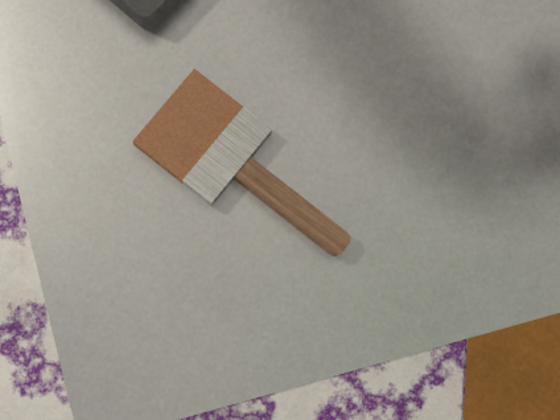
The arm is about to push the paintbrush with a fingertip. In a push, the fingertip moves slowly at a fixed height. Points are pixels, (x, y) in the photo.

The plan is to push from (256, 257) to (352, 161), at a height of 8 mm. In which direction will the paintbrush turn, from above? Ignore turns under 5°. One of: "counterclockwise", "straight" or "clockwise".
counterclockwise
